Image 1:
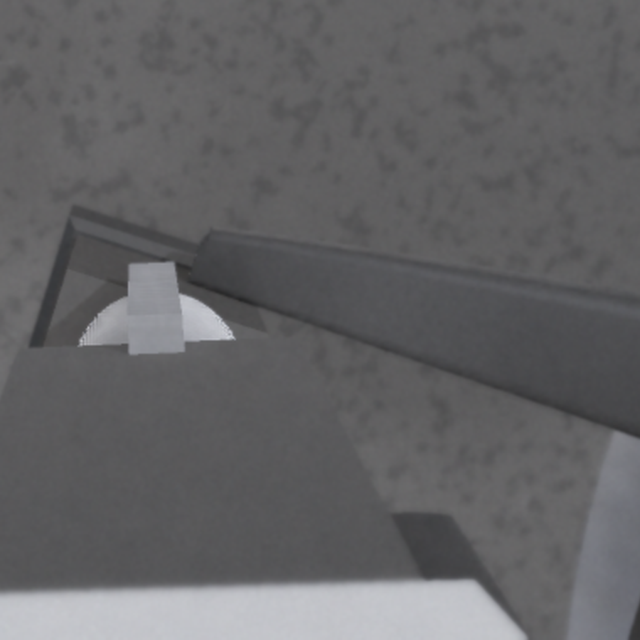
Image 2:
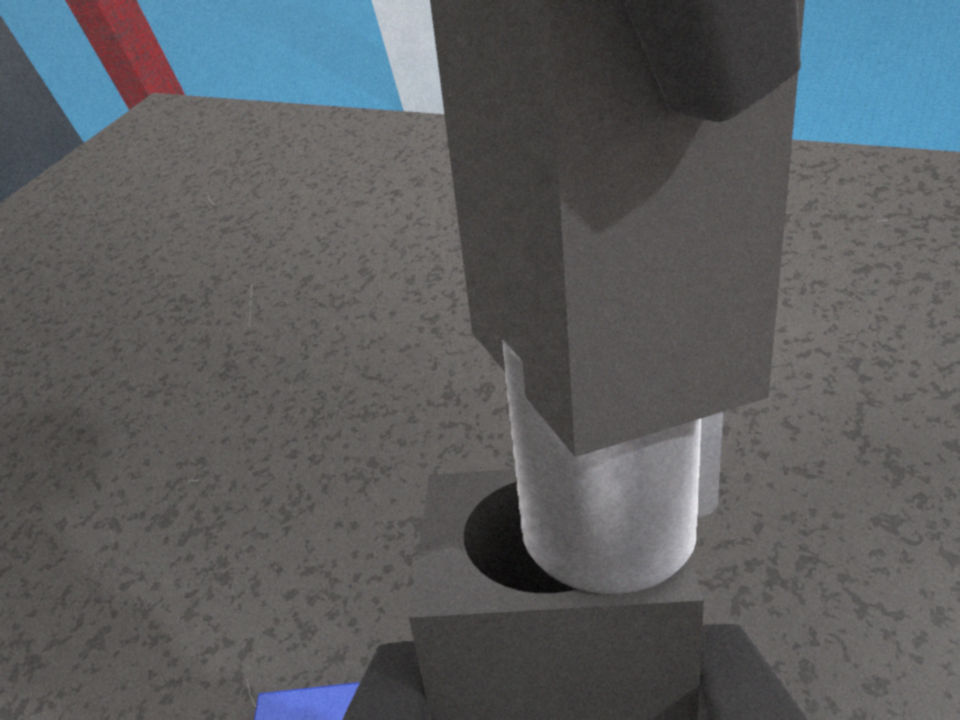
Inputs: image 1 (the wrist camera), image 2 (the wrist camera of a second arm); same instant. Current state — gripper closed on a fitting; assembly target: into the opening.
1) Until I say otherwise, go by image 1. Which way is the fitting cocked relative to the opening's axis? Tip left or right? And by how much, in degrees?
0°
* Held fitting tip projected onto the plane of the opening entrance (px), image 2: (607, 533)
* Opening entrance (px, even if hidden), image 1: (128, 427)
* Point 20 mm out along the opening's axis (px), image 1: (126, 518)
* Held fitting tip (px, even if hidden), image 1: (158, 374)
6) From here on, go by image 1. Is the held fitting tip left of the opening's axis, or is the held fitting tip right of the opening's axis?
Right
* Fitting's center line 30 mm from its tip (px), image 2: (596, 198)
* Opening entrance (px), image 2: (547, 529)
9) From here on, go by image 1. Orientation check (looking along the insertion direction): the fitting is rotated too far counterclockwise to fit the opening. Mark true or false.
True
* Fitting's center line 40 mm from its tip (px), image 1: (170, 581)
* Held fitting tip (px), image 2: (607, 532)
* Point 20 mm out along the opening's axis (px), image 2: (530, 330)
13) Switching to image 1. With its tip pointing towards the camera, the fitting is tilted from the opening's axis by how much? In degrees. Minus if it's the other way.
0
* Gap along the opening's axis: 0.2 mm
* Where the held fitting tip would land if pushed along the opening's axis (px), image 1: (158, 374)
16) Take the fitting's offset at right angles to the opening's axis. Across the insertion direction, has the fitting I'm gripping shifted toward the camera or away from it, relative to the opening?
It has shifted toward the camera.
